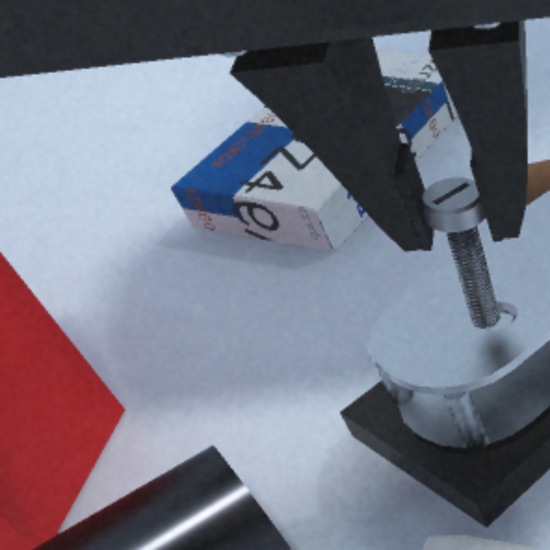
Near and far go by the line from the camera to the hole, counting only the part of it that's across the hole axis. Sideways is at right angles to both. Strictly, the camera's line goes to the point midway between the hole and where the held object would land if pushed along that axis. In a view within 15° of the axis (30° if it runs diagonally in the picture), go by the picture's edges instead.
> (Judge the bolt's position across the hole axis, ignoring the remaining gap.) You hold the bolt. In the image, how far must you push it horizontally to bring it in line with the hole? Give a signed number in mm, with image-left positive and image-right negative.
-2.2 mm

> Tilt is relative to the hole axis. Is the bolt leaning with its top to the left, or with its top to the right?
Top to the right

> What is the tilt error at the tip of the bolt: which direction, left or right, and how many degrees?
Left, 2°

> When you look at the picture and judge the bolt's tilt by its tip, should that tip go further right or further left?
The tip should go further right.

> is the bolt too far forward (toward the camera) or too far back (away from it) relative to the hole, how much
too far forward, 4.6 mm

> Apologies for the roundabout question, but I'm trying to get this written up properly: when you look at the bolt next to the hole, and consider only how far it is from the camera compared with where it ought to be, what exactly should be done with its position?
Move it farther from the camera

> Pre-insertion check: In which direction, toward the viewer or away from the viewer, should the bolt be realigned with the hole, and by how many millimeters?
Away from the viewer, 4.6 mm
